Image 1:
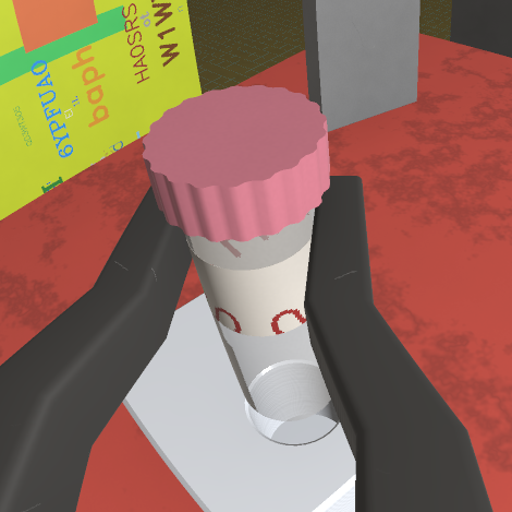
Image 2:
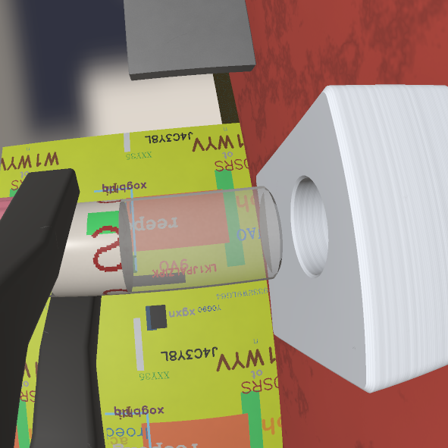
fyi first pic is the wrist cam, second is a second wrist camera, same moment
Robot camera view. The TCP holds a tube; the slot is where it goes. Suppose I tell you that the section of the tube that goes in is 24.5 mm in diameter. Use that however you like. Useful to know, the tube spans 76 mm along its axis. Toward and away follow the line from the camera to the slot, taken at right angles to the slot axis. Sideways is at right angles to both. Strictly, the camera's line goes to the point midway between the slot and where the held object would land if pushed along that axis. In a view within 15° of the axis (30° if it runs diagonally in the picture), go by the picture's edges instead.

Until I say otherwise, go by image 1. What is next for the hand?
It's lined up and straight, so slide it straight in.
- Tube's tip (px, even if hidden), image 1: (289,381)
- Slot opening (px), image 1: (294,400)
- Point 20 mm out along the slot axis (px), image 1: (284,362)
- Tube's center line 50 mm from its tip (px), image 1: (255,245)
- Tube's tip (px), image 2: (270,232)
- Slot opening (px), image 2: (307,227)
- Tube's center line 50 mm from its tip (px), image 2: (79,249)
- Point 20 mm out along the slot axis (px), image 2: (234,236)
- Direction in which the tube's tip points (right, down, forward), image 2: [1.00, -0.09, -0.01]
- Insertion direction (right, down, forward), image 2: [1.00, -0.09, -0.01]
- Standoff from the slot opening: 10.6 mm
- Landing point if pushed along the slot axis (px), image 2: (307,227)
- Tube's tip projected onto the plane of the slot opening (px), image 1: (294,400)
